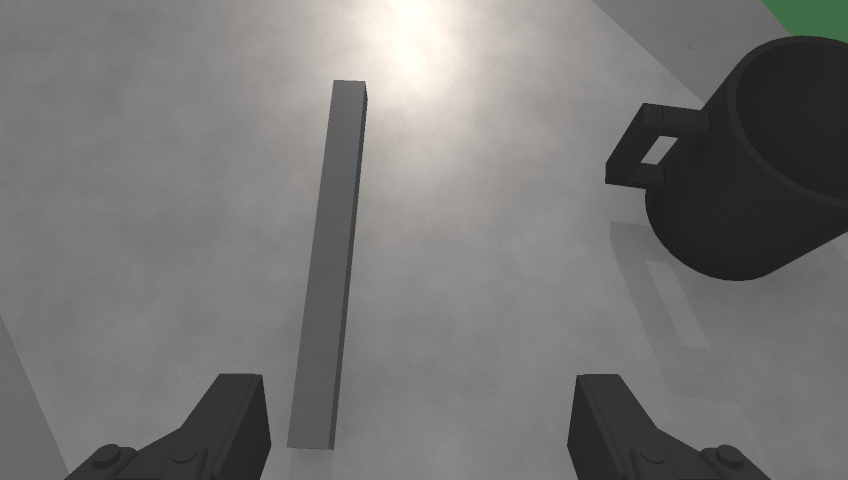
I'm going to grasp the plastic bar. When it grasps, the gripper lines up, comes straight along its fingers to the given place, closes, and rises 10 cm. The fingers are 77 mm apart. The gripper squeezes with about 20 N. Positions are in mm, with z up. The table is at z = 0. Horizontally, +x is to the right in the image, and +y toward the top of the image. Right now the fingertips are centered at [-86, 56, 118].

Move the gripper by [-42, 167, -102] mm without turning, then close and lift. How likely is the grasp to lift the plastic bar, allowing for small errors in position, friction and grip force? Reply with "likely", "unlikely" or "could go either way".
likely
